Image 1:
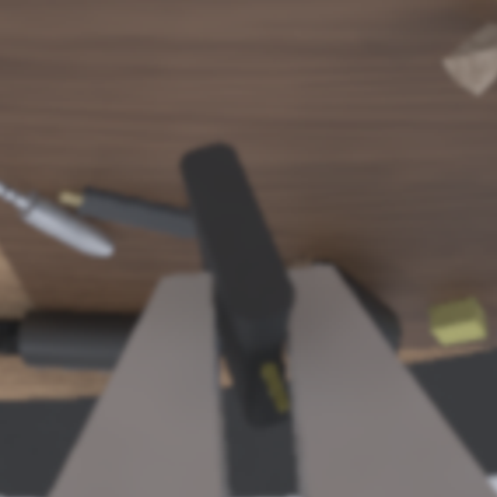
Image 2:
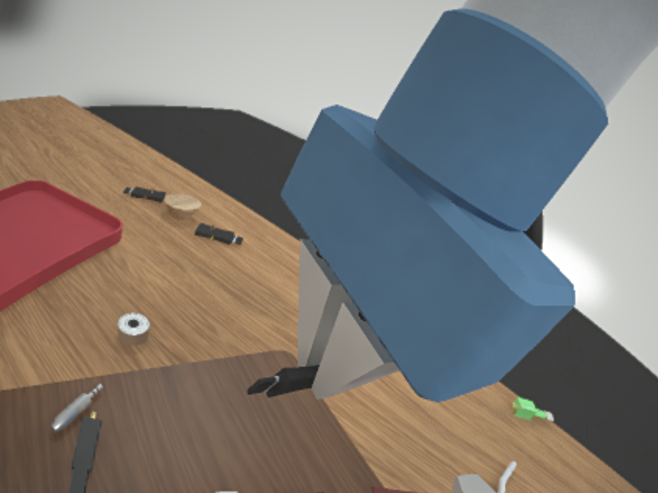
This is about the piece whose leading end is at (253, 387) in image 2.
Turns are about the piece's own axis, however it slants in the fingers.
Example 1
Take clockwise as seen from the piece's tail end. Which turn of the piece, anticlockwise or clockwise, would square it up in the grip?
clockwise
